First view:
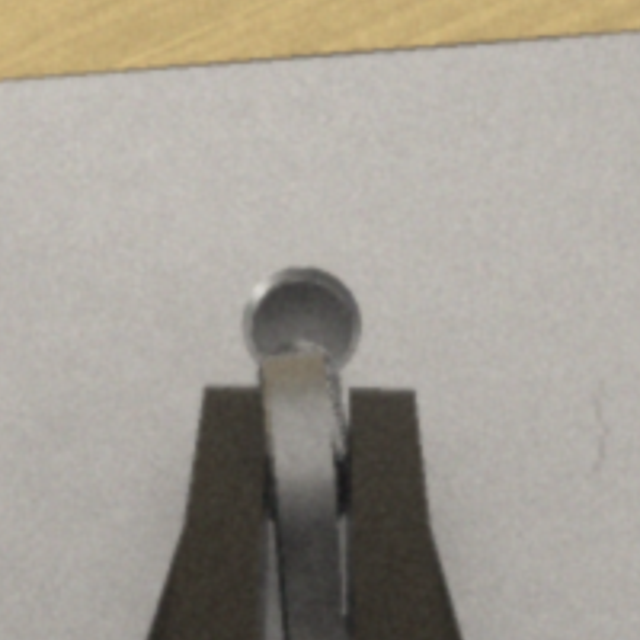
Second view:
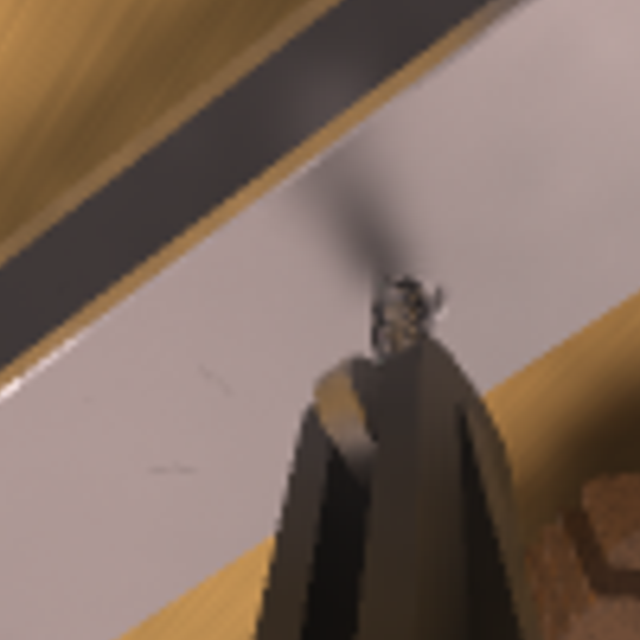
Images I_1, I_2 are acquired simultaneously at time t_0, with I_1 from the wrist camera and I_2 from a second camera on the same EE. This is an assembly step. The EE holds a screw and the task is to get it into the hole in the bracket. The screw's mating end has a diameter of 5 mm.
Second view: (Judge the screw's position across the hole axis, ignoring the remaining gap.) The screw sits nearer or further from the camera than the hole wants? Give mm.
Nearer, 3.2 mm.
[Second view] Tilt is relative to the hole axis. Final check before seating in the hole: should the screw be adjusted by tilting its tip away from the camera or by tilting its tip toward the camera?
It should be adjusted by tilting its tip 23.5° toward the camera.
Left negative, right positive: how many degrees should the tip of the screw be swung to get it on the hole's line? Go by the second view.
-8.2°
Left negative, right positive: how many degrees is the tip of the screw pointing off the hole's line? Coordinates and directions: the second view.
8.2°
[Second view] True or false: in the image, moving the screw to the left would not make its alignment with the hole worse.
False
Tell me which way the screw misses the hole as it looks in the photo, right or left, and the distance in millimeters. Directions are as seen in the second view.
Left, 0.8 millimeters
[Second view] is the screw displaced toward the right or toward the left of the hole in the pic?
toward the left
